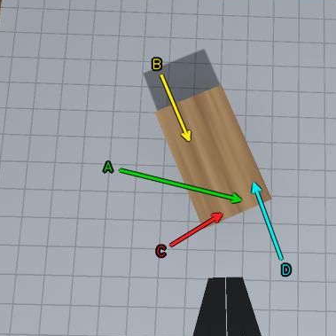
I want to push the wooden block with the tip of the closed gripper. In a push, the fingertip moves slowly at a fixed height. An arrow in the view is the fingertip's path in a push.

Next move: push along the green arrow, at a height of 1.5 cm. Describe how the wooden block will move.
It slides, and turns counterclockwise by about 35° (seen from above).
